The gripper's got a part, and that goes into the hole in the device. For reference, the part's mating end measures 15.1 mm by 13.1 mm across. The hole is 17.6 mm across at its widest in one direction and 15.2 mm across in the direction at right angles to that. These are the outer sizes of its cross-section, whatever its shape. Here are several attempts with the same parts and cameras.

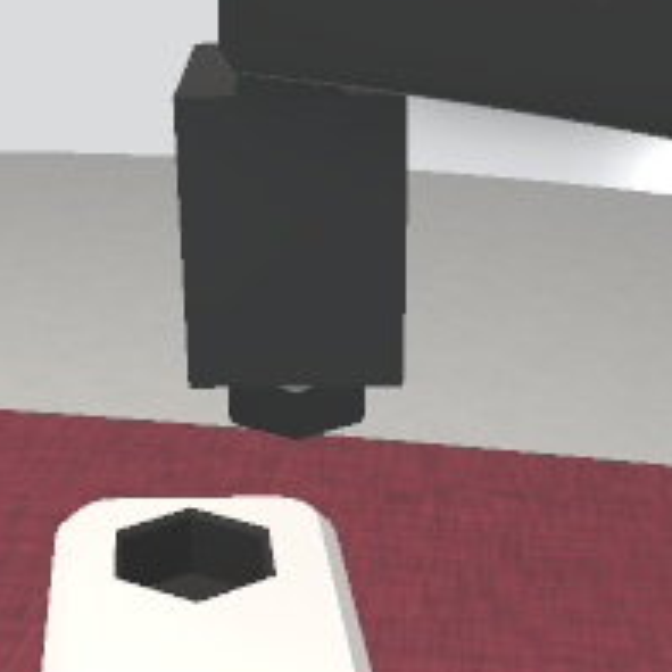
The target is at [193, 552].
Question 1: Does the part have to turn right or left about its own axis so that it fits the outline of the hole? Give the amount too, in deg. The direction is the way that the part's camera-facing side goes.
6° right

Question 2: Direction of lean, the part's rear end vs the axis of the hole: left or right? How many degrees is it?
3° left

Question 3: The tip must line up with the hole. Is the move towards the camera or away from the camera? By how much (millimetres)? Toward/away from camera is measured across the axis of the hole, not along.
0.0 mm

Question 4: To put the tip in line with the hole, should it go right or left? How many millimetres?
10.2 mm left
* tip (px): [296, 406]
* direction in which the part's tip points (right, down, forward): [0.04, 0.86, 0.51]

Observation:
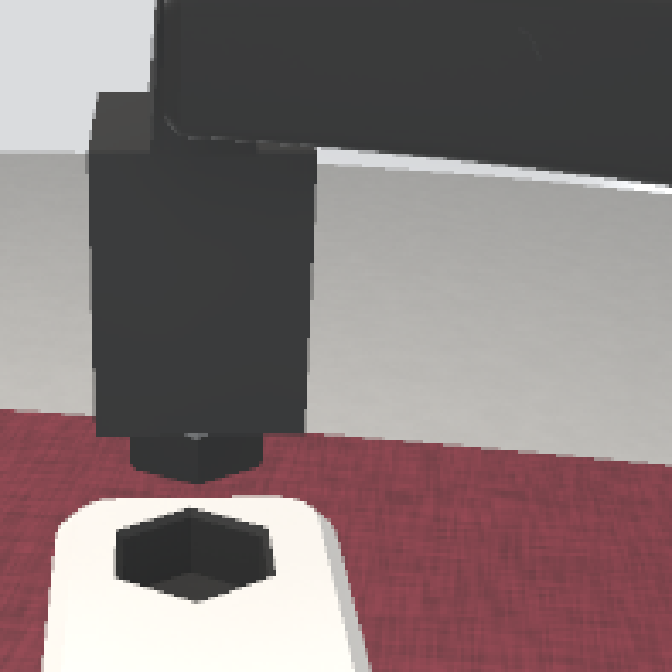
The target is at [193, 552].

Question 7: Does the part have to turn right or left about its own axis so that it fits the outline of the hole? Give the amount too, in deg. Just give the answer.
0°

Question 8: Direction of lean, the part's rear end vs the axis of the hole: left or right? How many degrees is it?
0°

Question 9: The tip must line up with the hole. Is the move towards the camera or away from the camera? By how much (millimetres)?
0.0 mm

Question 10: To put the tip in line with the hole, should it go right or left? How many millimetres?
0.0 mm
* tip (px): [194, 451]
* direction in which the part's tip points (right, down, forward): [-0.01, 0.86, 0.50]

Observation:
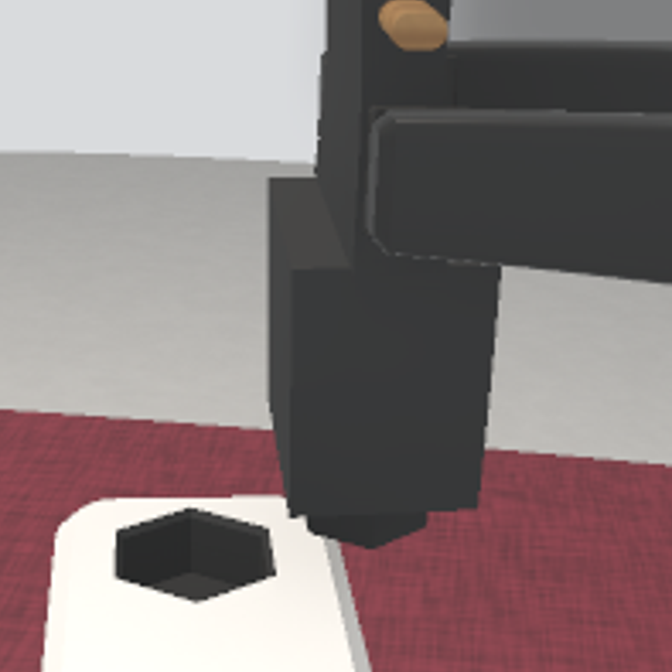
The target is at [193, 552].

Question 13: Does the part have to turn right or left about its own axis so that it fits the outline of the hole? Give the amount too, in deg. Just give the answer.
0°

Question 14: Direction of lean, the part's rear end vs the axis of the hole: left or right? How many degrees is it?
2° left

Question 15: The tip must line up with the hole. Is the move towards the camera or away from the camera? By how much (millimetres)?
7.0 mm towards

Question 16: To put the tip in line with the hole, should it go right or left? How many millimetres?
18.0 mm left
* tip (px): [362, 512]
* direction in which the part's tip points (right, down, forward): [0.02, 0.83, 0.55]
